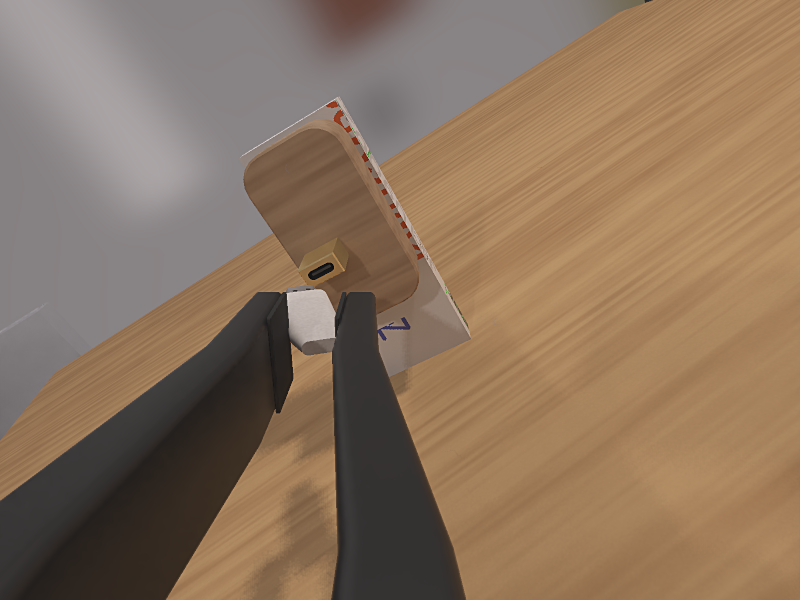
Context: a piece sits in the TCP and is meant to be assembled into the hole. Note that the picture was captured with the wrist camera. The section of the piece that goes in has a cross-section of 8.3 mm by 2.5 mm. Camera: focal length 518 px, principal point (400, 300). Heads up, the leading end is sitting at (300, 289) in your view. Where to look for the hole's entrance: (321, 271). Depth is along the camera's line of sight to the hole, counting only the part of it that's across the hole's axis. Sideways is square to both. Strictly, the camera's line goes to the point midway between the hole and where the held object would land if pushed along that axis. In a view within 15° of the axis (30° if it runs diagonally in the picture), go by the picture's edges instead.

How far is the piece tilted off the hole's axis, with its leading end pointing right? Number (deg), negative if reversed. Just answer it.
-15.0
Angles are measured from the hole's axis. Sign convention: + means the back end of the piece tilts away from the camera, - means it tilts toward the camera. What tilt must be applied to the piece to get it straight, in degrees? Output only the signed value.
+9.5
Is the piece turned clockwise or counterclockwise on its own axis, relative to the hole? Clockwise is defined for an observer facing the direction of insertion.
clockwise
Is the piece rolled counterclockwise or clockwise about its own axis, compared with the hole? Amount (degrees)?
28.9 degrees clockwise
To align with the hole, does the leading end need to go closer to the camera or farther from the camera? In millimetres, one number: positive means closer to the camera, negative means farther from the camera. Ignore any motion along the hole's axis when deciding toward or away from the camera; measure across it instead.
2.5
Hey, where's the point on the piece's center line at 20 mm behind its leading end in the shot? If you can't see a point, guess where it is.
(310, 318)
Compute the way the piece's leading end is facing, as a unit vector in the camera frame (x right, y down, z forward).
[-0.30, -0.38, 0.88]
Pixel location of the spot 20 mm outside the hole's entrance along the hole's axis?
(311, 299)
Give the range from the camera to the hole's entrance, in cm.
16.2 cm
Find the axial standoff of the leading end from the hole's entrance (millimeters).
11.7
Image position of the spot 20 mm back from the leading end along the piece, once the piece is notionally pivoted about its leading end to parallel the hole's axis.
(287, 323)
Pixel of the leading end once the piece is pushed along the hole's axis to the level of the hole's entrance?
(307, 273)
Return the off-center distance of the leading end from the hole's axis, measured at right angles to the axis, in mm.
4.4
